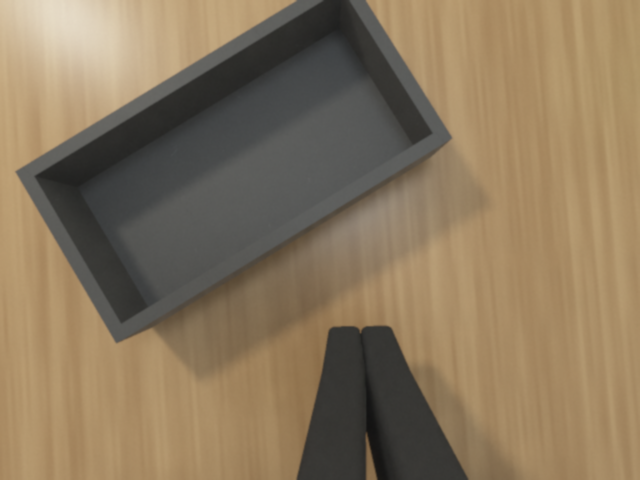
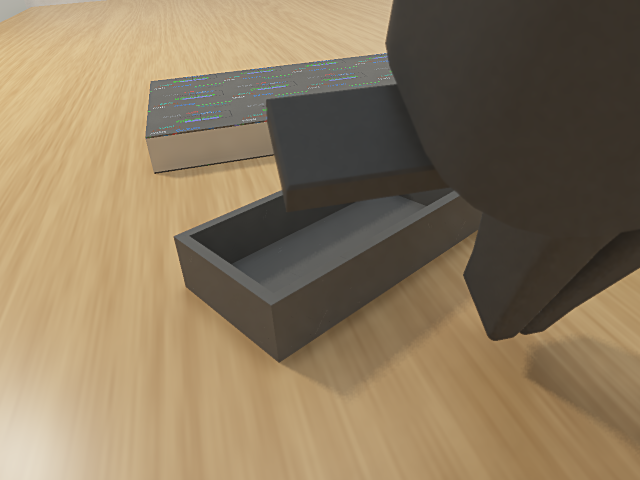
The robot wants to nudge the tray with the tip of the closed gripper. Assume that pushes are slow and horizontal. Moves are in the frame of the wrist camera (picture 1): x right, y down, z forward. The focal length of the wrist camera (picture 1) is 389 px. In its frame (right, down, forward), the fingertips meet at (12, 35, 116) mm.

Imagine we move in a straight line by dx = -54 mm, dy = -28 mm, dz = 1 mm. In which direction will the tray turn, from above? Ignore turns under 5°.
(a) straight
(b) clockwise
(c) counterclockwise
b
